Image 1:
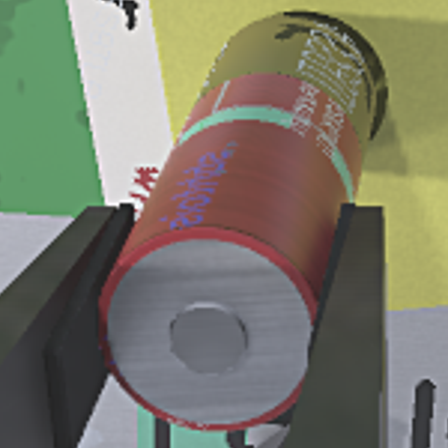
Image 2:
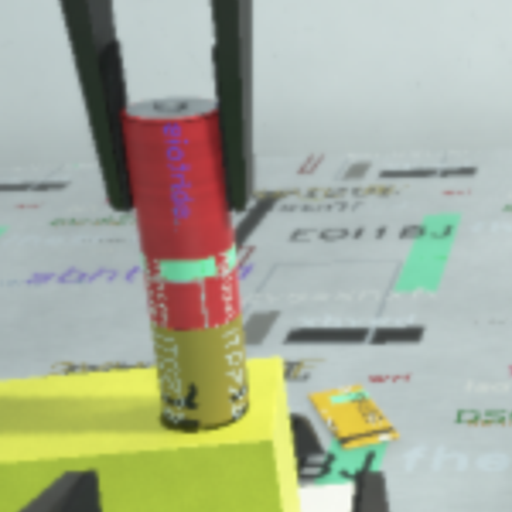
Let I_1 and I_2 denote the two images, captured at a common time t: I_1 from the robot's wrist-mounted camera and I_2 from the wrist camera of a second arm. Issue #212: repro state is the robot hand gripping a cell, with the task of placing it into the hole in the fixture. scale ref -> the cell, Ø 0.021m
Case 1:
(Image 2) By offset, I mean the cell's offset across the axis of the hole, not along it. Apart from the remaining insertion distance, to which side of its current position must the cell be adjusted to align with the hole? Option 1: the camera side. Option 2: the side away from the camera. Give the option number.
2
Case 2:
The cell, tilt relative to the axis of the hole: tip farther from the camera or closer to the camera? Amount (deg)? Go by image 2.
Farther, 2°
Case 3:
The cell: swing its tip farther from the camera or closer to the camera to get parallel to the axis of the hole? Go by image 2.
Closer
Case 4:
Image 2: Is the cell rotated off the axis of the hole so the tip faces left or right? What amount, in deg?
Left, 3°
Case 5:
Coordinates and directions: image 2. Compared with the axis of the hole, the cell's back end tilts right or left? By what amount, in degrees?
Right, 3°
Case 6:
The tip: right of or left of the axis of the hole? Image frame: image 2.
Right
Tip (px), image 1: (293, 93)
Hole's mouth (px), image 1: (303, 92)
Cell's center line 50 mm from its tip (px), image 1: (239, 249)
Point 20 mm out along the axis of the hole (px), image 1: (294, 149)
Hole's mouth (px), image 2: (203, 413)
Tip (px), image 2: (206, 407)
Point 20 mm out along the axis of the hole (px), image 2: (190, 335)
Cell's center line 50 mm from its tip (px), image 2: (182, 201)
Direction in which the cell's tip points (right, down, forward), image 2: [0.02, 0.85, 0.53]
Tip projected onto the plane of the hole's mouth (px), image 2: (207, 413)
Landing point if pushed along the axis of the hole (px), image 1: (294, 89)
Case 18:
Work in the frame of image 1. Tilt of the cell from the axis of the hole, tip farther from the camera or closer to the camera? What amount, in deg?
0°
